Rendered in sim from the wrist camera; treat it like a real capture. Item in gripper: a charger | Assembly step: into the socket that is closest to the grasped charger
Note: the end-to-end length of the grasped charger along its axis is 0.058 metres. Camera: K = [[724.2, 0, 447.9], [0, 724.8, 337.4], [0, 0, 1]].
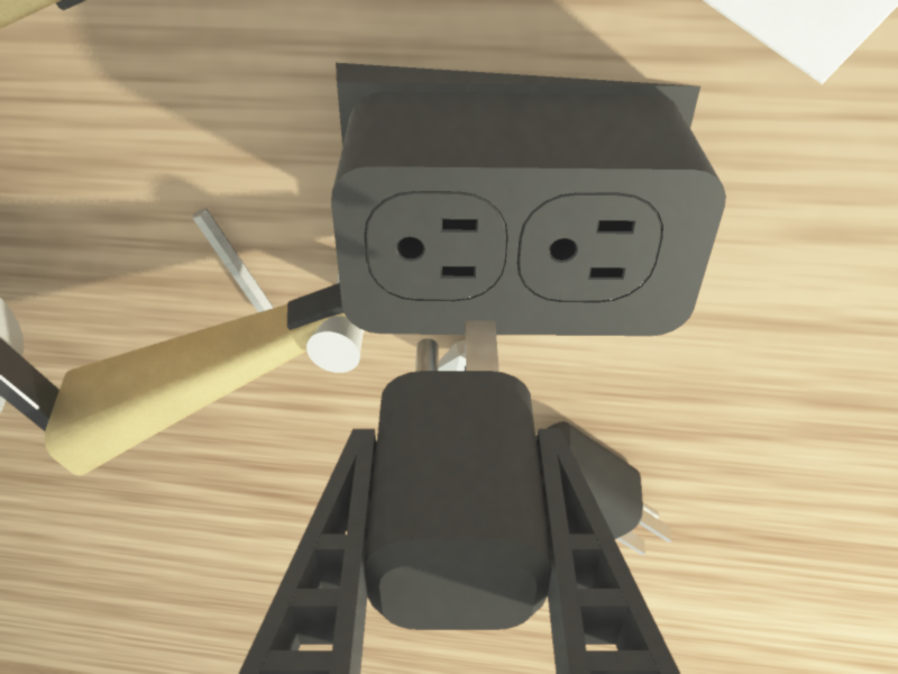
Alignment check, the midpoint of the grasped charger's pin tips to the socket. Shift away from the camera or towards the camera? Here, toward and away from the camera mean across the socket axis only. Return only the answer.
towards
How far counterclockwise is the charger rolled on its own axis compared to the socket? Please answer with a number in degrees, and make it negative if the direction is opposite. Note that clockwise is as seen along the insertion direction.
1
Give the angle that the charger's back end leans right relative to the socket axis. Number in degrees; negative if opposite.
0
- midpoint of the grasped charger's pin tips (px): (455, 345)
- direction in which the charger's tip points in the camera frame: [0.00, -0.66, 0.75]
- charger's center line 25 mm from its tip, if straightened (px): (456, 434)
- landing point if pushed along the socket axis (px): (454, 284)
